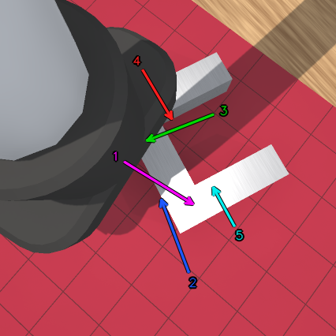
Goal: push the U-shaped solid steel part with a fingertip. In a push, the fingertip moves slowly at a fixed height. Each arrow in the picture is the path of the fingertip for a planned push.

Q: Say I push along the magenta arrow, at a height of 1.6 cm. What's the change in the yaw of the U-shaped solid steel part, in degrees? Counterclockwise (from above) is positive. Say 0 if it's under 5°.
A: 16
